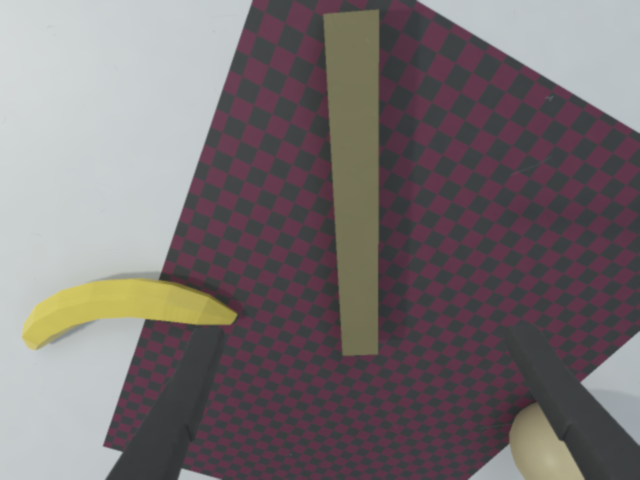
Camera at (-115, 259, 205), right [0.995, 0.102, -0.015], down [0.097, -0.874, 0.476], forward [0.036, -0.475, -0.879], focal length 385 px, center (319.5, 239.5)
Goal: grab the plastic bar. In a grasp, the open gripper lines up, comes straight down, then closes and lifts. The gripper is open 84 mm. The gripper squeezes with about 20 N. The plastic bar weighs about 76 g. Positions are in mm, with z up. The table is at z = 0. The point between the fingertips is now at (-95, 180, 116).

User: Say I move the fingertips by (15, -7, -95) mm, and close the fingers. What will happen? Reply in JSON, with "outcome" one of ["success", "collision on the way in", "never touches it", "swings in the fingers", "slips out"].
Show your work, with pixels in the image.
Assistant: Open fingertips: (295, 224) and (454, 221)
Their height above the table: 21 mm
Way in: clear.
Between the pads: nothing. They close 2 mm short of it.
Answer: {"outcome": "never touches it"}
